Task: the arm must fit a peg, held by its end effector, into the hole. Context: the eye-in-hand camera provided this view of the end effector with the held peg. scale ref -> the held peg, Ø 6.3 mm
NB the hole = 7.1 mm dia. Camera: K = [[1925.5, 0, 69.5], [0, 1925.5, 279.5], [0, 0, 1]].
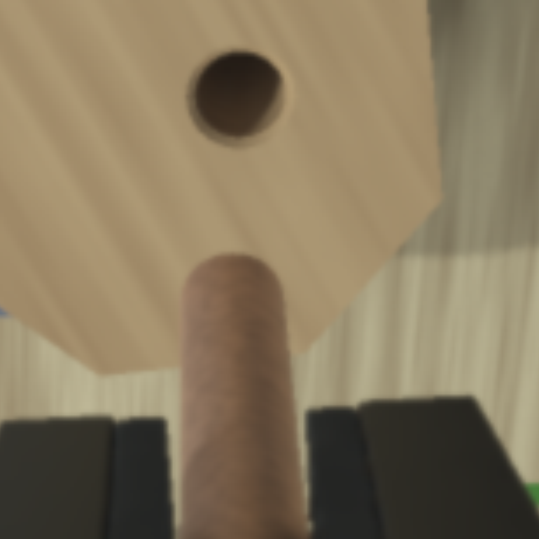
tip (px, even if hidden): (232, 294)
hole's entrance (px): (240, 97)
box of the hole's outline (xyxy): [195, 53, 286, 140]
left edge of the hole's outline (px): (195, 101)
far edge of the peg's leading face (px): (235, 330)
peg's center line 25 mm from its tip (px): (242, 509)
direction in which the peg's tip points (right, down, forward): [0.05, -0.42, 0.91]
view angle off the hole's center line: 18°
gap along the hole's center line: 33.5 mm
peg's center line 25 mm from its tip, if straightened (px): (244, 494)
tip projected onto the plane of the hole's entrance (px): (221, 123)

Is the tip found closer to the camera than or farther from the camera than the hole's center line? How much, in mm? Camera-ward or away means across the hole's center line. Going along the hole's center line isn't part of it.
farther, 2.0 mm

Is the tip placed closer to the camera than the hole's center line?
no

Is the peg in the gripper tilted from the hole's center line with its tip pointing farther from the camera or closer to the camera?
closer

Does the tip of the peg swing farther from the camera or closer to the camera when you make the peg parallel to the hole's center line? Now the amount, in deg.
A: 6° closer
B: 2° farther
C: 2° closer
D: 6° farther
B
